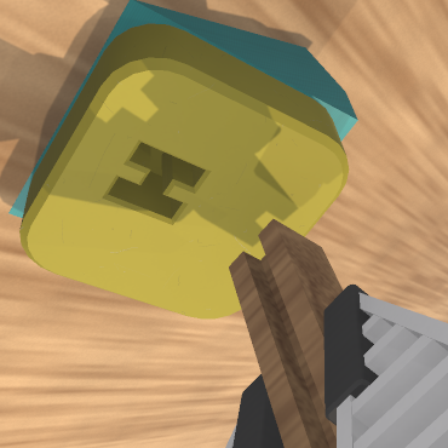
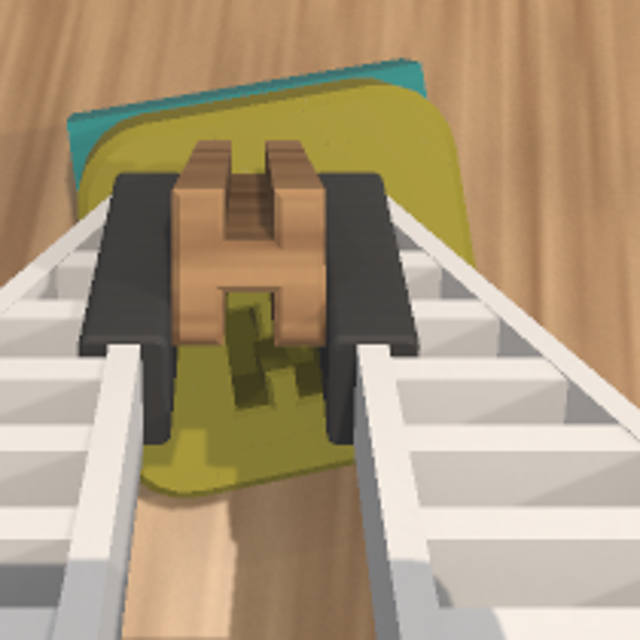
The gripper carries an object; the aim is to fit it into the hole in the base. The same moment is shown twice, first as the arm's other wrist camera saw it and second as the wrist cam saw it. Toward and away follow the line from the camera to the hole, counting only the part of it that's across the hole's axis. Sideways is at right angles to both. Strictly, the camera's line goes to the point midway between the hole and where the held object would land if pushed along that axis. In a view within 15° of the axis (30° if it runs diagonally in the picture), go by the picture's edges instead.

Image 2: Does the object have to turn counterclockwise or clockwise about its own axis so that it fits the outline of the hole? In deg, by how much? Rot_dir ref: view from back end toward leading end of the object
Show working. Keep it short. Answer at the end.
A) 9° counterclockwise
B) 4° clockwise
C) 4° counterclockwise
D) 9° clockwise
Across its leading end, its midline runs from [203, 190] to [293, 190]
Matched to the hole, that would run from [204, 197] to [293, 183]
So it's rolled about 9° clockwise
=> A

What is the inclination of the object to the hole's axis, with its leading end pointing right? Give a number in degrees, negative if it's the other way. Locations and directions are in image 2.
5

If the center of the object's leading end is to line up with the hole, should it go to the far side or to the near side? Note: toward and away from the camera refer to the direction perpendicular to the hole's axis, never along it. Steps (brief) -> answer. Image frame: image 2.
Image 2: leading end at [248, 190], hole at [277, 354]
Image 1: leading end at [275, 254], hole at [156, 184]
Let g be the gap along the axis, d the offset away from image 2's camera, and s the offset to the right in image 2
s ≈ 7.2 mm
In image 2 it looks -21.6 mm out along the axis: 0.33 g + 0.94 d - 0.06 s = -21.6
In image 1 it looks 15.3 mm out along the axis: 0.59 g - 0.14 d + 0.79 s = 15.3
Solving: g = 10.1 mm, d = -26.1 mm
=> Far side

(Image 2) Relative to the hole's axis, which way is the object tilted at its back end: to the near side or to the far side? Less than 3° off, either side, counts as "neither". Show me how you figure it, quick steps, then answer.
Leading end at [248, 190]
50 mm back along its center line: [248, 258]
If it were straight, that would be at [307, 279]
The difference has a component of 46.4 px to the near side
At about 10.16 px/mm, that's 46.4 / 10.16 = 4.6 mm
Its back end leans asin(4.6 / 50) = 5° that way, so its leading end points to the far side
=> Near side

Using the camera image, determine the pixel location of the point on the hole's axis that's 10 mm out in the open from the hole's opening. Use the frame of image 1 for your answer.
[157, 214]

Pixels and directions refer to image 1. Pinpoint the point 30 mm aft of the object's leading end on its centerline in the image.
[316, 357]

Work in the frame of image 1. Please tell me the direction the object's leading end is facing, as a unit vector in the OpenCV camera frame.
[-0.29, -0.53, 0.79]

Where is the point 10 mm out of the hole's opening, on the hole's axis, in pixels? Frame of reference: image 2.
[287, 377]

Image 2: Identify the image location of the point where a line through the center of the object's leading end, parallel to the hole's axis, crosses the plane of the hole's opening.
[241, 179]

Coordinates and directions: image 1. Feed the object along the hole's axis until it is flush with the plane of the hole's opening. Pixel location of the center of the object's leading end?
[268, 225]
